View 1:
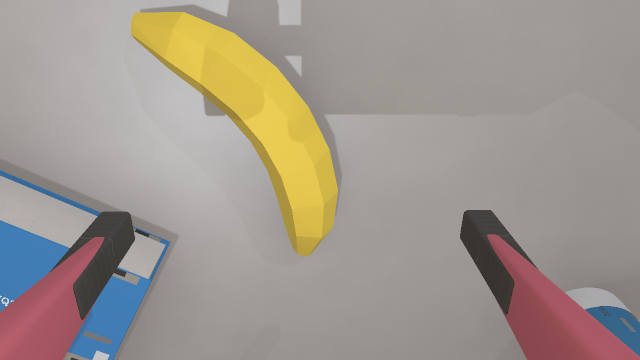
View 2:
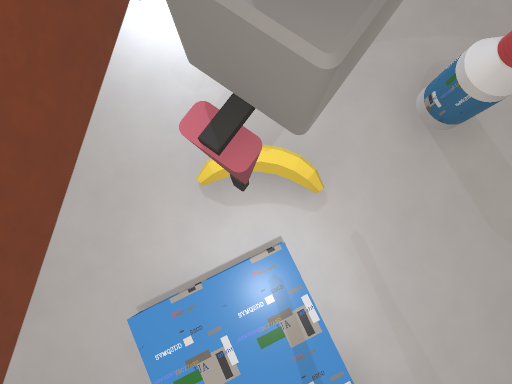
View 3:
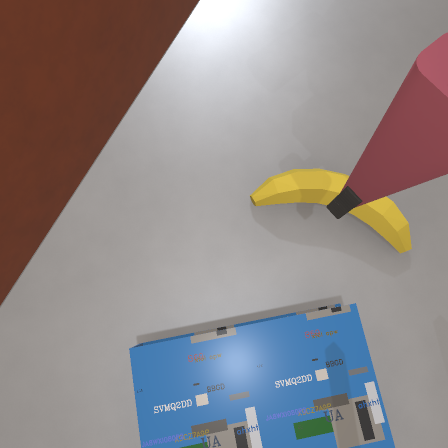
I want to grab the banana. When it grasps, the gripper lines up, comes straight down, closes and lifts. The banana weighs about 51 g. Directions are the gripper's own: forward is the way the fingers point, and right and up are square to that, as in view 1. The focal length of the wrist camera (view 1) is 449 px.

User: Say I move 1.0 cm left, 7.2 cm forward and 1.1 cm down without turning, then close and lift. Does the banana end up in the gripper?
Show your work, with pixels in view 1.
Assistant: Open fingertips: (172, 164) and (385, 163)
Their height above the table: 0.7 cm
Way in: clear.
The fingers overlap it by 1.8 cm from their tips.
Width at the pads: 3.0 cm
Once gripped, the pads press on it about 15° from head-on.
Weight: about 51 g
Center of mass: (266, 131), 1.8 cm horizontally from the middle of where it's gripped
The pads can hold that.
Answer: Yes.

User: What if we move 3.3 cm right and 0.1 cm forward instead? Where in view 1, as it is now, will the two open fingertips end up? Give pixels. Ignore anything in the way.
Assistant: (249, 224) and (570, 222)

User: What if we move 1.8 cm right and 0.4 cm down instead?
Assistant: (199, 238) and (520, 236)

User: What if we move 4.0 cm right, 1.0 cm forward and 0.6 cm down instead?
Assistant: (277, 227) and (571, 225)

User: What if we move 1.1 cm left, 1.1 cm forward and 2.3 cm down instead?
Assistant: (122, 271) and (407, 268)
